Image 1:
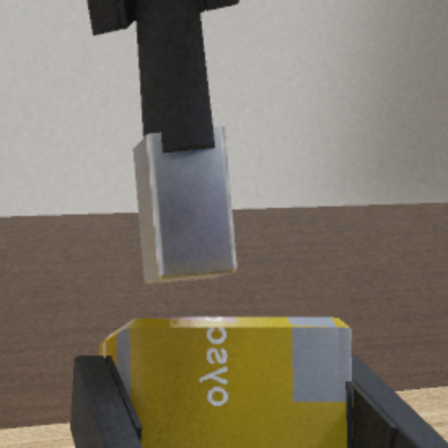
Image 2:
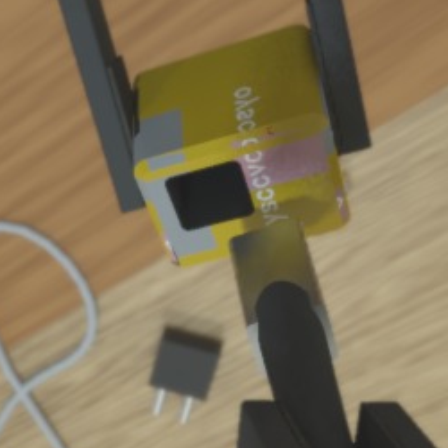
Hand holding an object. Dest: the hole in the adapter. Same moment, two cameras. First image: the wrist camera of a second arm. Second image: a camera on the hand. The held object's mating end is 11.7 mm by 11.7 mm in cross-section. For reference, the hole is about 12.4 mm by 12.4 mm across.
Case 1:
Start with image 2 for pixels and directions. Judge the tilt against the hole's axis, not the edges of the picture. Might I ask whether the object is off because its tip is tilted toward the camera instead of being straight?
No
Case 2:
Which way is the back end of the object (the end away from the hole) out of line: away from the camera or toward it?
Toward it
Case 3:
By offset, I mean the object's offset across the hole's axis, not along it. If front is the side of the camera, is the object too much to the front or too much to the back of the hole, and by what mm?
Too much to the back, 6.4 mm.
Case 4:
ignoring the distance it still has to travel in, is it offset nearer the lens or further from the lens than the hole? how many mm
further from the lens, 6.4 mm
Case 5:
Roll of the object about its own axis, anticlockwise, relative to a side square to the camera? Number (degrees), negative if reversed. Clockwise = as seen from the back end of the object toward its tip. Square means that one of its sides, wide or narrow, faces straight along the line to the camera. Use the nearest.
2
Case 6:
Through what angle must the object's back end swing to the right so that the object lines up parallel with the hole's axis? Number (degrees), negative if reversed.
-4
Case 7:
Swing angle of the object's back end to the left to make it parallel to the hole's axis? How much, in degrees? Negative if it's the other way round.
4
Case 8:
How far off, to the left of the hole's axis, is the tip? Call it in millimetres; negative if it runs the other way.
-8.6
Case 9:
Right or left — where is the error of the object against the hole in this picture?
Right
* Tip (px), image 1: (189, 278)
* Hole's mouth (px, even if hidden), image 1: (255, 325)
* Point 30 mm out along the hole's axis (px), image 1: (251, 122)
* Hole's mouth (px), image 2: (210, 196)
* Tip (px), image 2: (270, 253)
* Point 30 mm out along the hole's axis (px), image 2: (220, 336)
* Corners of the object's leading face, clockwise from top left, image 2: (227, 238), (297, 216), (311, 269), (244, 288)
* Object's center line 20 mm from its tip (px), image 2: (291, 337)
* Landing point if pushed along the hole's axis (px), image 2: (266, 218)
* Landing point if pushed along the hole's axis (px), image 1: (190, 331)
